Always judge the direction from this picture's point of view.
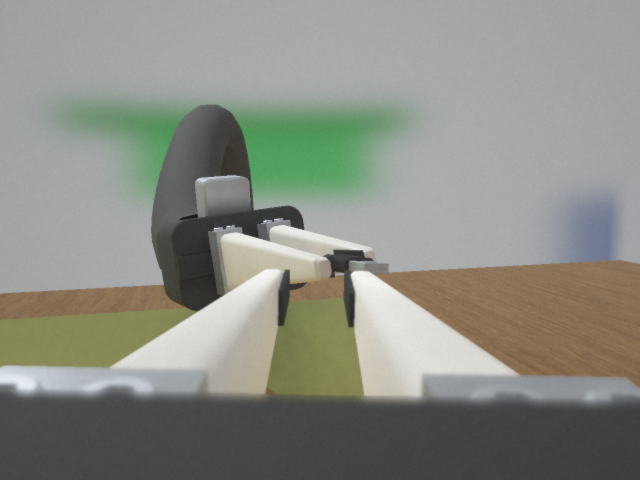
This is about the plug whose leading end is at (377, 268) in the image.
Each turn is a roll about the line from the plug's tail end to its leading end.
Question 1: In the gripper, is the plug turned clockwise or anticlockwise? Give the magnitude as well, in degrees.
Clockwise, 11°
